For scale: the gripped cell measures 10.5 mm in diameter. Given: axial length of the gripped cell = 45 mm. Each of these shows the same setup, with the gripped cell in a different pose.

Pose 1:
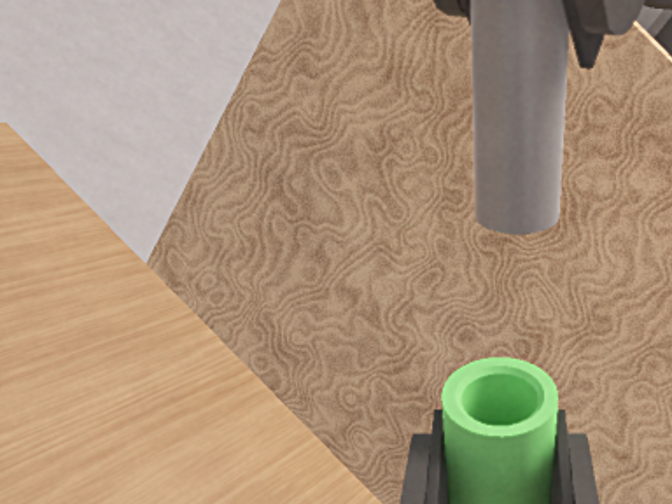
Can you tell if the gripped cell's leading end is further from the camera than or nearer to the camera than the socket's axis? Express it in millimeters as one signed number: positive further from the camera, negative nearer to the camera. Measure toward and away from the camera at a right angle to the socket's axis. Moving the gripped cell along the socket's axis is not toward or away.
1
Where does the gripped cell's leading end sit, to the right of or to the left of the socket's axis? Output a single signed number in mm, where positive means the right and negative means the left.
2
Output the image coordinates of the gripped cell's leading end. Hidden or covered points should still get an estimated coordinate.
(516, 218)

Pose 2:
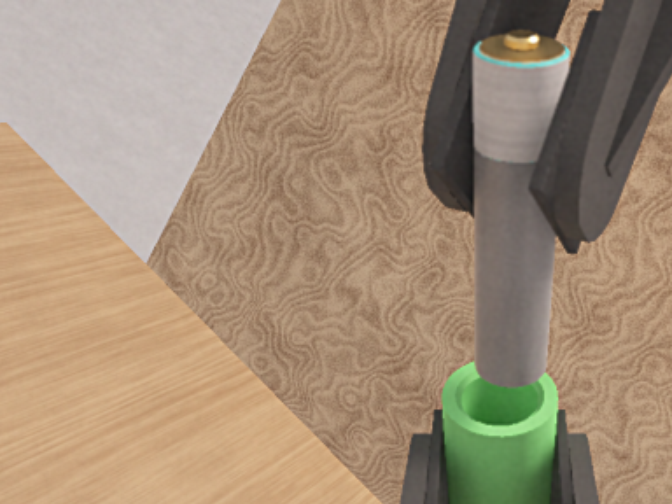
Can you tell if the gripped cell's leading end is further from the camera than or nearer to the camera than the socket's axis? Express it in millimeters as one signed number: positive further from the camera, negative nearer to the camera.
1
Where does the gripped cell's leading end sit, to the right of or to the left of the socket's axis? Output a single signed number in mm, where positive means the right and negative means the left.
2
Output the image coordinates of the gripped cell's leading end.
(510, 366)

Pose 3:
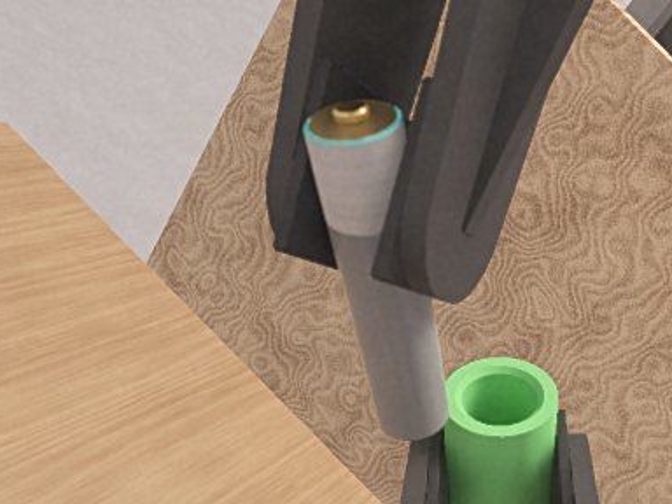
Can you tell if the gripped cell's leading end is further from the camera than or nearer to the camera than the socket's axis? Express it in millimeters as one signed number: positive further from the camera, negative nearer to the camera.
-4
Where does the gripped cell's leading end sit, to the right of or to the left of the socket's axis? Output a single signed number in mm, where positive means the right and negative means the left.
-13
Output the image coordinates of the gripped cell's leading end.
(413, 416)
